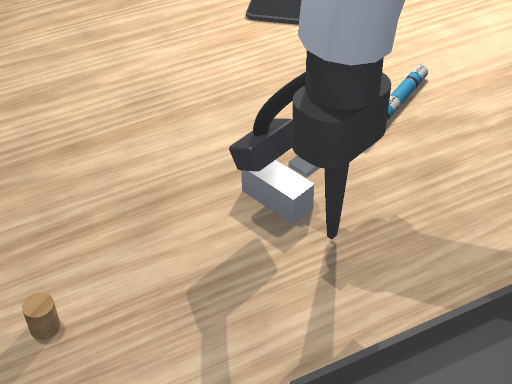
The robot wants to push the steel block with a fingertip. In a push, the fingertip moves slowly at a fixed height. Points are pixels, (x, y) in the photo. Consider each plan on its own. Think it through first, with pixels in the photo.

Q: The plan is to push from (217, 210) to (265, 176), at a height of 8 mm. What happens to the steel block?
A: Center of mass: (277, 187)
Looking along the push, its line passes 25 mm left of the center of mass.
Pushing on the left turns it clockwise.
Answer: It slides, and turns clockwise by about 40° (seen from above).

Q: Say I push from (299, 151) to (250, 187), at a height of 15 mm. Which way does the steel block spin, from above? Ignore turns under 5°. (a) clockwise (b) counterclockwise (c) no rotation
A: Center of mass: (277, 187)
Looking along the push, its line passes 20 mm right of the center of mass.
Pushing on the right turns it counterclockwise.
Answer: b

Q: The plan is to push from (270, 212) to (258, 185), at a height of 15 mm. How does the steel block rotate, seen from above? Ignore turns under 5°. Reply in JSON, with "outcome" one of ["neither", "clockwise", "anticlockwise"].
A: Center of mass: (277, 187)
Looking along the push, its line passes 15 mm left of the center of mass.
Pushing on the left turns it clockwise.
Answer: {"outcome": "clockwise"}

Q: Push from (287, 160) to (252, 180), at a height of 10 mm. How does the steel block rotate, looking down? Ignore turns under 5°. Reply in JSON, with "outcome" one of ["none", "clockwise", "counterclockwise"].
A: Center of mass: (277, 187)
Looking along the push, its line passes 28 mm right of the center of mass.
Pushing on the right turns it counterclockwise.
Answer: {"outcome": "counterclockwise"}

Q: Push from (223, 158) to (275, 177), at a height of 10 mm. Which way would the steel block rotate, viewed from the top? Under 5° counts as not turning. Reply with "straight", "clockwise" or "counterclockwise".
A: Center of mass: (277, 187)
Looking along the push, its line passes 17 mm left of the center of mass.
Pushing on the left turns it clockwise.
Answer: clockwise

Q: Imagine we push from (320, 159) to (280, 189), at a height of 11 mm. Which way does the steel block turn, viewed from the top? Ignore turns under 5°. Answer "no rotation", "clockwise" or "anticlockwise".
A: Center of mass: (277, 187)
The line of the push goes through the center of mass.
That leaves almost no lever to turn it.
Answer: no rotation
